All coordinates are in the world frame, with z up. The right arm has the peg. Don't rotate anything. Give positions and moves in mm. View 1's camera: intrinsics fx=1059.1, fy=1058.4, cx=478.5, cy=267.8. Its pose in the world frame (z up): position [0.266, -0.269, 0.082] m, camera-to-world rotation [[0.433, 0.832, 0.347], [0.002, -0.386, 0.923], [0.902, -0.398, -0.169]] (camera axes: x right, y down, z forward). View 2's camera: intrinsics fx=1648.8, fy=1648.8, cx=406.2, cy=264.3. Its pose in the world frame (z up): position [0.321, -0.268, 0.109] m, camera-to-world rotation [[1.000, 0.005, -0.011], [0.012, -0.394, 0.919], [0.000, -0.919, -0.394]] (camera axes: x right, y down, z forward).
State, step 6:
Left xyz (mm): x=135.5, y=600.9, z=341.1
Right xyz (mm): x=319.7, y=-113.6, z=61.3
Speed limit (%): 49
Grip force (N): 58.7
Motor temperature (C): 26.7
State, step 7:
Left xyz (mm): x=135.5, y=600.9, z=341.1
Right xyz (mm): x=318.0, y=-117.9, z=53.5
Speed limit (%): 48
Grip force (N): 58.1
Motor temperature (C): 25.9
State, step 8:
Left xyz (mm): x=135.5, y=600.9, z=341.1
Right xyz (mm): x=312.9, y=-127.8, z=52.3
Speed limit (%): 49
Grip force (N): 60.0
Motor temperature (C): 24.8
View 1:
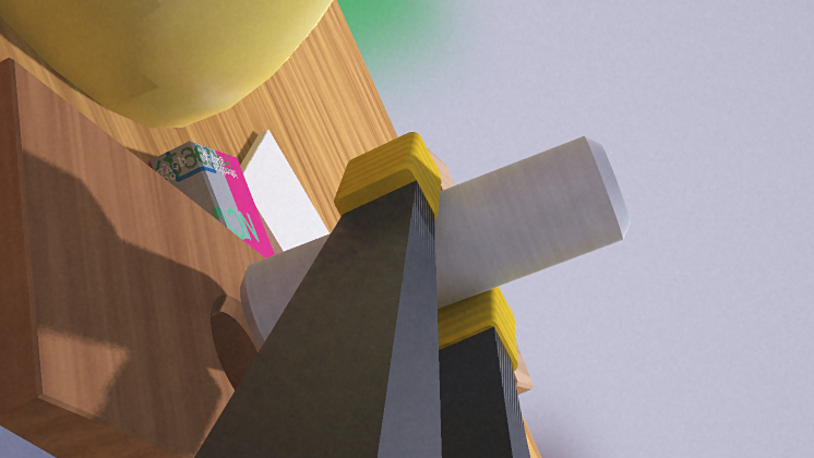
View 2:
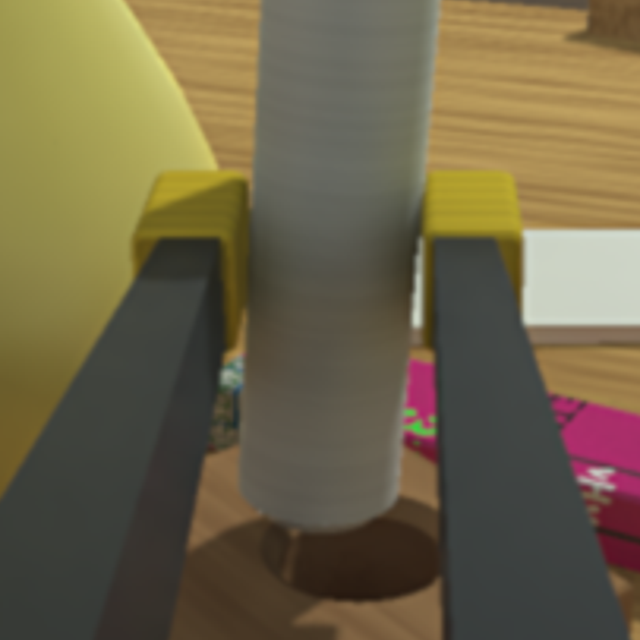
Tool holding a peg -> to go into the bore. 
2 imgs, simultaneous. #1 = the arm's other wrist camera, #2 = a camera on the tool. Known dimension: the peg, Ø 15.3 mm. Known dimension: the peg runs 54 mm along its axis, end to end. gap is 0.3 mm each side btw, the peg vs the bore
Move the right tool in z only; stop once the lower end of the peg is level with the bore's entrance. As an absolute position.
x=312.9, y=-127.8, z=48.4
